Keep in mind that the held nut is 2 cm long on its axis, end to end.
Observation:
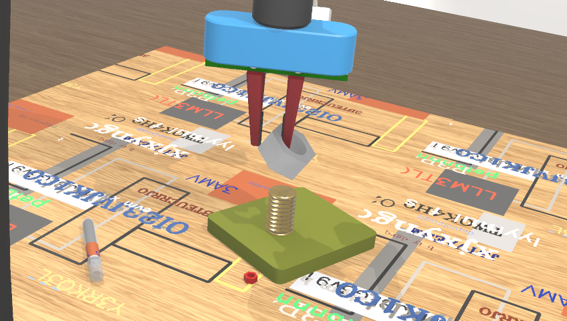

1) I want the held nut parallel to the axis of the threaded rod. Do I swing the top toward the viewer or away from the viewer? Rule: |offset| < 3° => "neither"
away
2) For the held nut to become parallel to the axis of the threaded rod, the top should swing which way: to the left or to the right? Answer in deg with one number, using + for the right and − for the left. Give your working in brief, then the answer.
Bottom at (279, 159)
20 mm back along its center line: (293, 143)
If it were straight, that would be at (281, 137)
The difference has a component of 12.7 px to the right
At about 1.23 px/mm, that's 12.7 / 1.23 = 10.3 mm
Its top leans asin(10.3 / 20) = 31° that way, so its bottom points to the left
Answer: -31
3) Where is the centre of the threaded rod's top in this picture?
(282, 191)
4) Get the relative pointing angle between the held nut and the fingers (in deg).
33
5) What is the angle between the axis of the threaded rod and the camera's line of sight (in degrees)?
63
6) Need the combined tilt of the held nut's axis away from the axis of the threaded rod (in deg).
33
